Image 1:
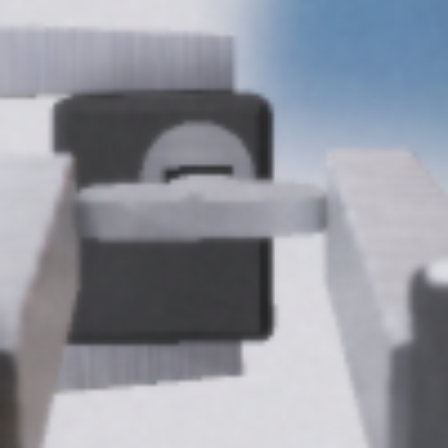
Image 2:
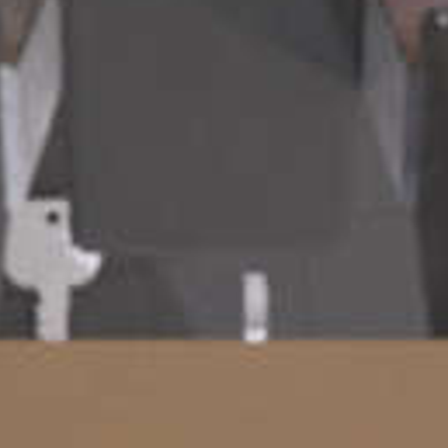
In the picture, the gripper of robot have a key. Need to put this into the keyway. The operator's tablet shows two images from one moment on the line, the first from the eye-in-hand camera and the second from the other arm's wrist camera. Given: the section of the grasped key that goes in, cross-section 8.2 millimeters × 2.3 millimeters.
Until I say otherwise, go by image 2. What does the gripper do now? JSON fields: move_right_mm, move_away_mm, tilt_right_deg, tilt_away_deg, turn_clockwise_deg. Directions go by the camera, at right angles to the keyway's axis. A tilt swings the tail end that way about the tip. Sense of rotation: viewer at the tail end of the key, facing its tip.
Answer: {"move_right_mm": 0.0, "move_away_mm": -0.3, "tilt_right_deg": 0, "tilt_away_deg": 0, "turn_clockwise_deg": 0}

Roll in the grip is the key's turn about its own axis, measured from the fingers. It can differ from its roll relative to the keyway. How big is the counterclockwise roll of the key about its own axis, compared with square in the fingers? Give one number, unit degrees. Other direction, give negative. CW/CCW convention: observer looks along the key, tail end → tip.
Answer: 0
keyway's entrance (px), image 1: [198, 178]
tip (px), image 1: [200, 184]
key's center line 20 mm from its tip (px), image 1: [200, 198]
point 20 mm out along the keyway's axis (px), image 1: [197, 190]
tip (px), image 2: [255, 269]
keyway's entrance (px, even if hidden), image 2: [255, 189]
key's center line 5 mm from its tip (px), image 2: [254, 304]
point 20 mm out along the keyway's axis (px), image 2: [254, 331]
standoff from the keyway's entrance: 11.2 mm
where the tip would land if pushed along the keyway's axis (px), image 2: [255, 188]
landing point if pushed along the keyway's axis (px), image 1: [200, 178]
